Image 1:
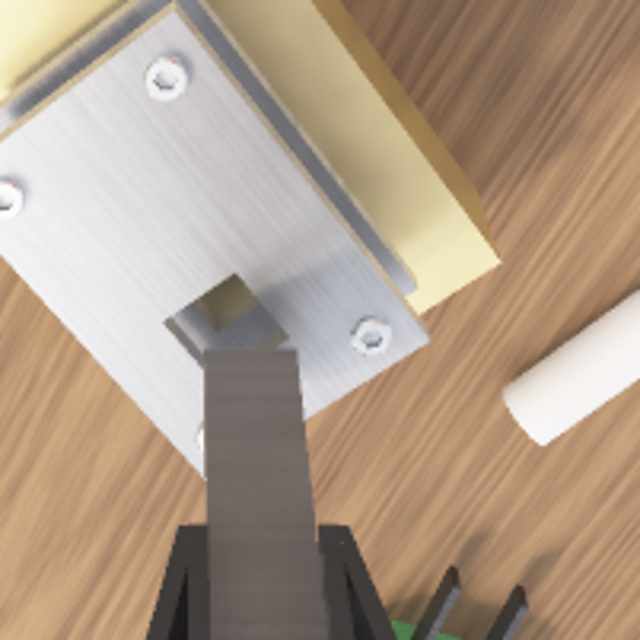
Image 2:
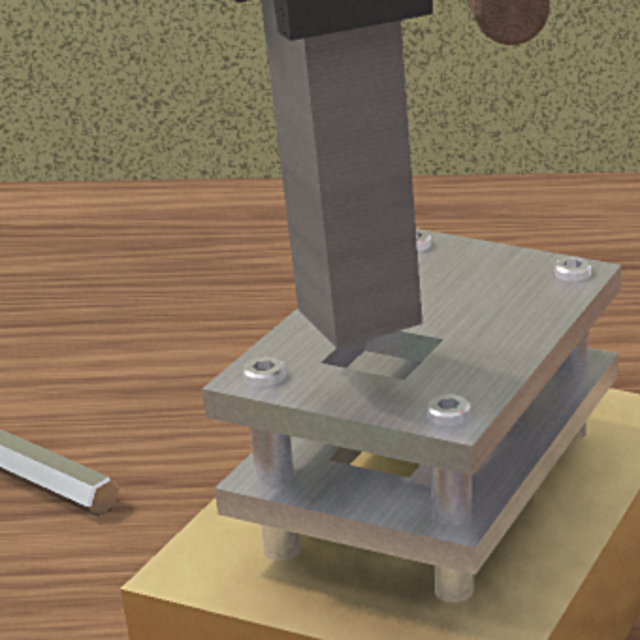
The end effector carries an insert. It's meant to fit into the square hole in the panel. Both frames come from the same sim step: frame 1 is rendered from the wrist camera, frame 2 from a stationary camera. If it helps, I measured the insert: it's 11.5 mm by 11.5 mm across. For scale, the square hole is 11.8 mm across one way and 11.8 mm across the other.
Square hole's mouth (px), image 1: (226, 330)
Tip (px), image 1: (249, 387)
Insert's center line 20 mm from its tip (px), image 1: (255, 479)
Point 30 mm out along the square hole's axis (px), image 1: (228, 456)
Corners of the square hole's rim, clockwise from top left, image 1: (161, 322), (235, 272), (290, 337), (217, 385)
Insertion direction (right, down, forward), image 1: [0.01, -0.55, 0.84]
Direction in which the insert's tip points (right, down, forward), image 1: [0.00, -0.58, 0.81]
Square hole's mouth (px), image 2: (383, 351)
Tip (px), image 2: (360, 317)
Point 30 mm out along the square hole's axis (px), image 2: (370, 130)
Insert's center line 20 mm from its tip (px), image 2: (345, 167)
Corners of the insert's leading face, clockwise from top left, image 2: (298, 310), (381, 287), (422, 324), (337, 349)
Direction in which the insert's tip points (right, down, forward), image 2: [-0.02, 0.84, 0.55]
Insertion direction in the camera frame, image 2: [-0.04, 0.85, 0.52]
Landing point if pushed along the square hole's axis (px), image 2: (363, 368)
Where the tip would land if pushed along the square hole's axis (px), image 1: (248, 358)
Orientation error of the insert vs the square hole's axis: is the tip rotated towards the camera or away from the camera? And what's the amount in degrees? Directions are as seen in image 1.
2 degrees towards
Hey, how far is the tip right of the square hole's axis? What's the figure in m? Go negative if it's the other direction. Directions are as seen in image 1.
0.003
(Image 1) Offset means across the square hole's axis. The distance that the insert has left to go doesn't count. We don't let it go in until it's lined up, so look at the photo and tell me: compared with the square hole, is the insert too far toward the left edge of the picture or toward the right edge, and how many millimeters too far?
Toward the right edge, 3 mm
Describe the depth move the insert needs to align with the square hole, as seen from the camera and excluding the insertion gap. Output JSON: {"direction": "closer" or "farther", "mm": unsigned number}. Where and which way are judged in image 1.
{"direction": "closer", "mm": 4}
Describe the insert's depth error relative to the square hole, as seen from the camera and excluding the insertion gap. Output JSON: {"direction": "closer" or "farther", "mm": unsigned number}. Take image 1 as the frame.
{"direction": "farther", "mm": 4}
